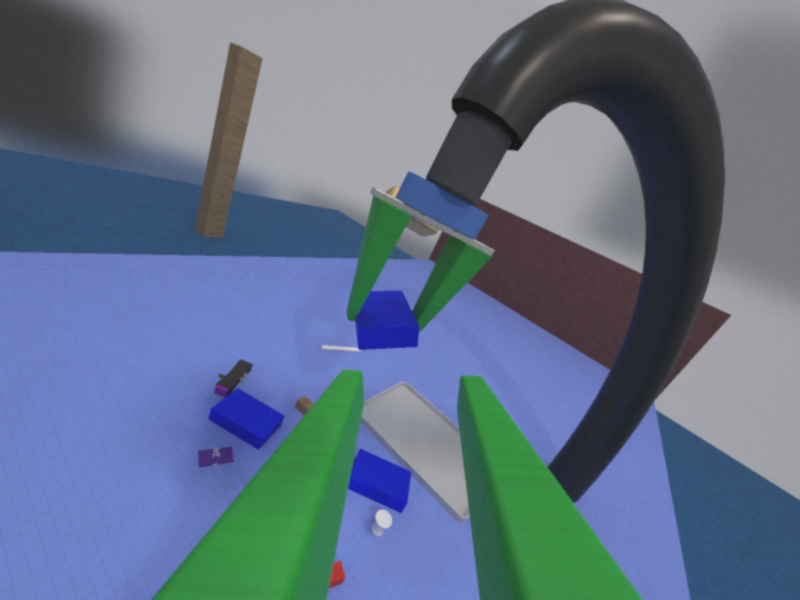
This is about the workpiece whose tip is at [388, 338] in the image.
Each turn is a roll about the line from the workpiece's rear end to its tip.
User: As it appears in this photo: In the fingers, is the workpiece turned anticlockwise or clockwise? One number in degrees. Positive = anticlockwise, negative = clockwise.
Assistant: 24.8
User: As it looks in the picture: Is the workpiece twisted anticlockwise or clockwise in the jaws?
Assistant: Anticlockwise
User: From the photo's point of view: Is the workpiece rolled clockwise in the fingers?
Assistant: No
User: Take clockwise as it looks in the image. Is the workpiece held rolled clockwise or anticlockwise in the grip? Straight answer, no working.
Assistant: Anticlockwise
